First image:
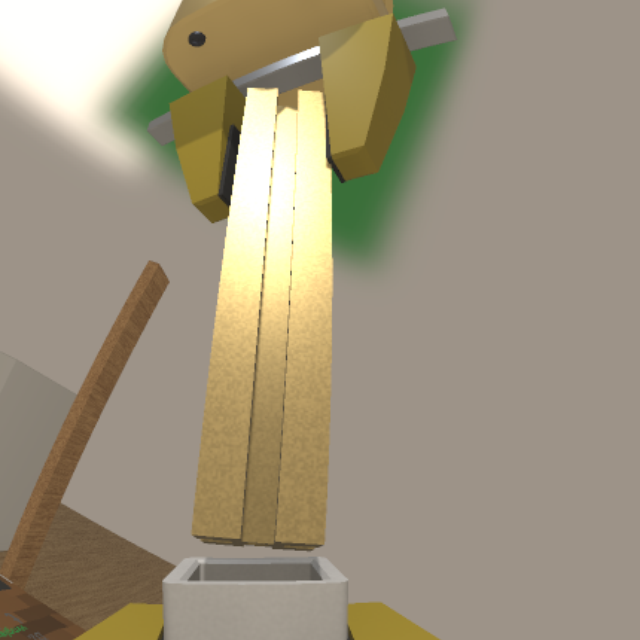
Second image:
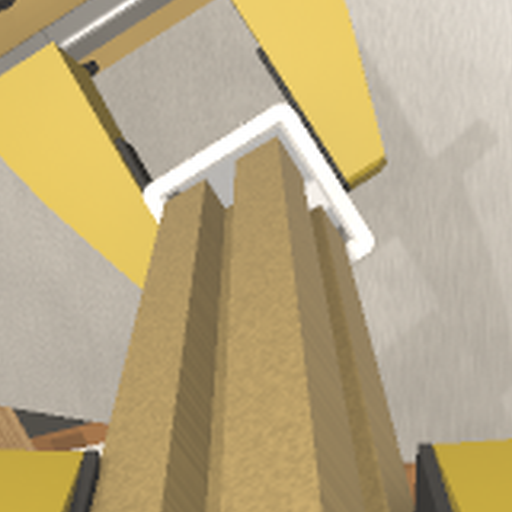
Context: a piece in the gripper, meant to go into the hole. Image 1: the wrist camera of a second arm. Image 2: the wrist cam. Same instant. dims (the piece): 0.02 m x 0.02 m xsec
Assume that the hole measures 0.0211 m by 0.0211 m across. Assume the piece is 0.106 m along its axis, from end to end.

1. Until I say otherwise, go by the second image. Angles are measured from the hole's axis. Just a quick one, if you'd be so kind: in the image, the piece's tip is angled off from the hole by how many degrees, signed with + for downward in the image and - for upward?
-11°
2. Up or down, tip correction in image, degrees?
Down 11°
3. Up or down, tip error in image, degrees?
Up 11°
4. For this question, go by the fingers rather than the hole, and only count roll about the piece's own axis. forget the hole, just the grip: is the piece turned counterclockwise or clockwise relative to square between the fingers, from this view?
counterclockwise
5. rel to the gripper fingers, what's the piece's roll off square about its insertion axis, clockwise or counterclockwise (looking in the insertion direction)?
counterclockwise
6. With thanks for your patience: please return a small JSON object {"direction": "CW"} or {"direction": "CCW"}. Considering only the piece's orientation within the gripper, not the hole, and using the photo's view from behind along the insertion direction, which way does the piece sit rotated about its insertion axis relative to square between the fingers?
{"direction": "CCW"}
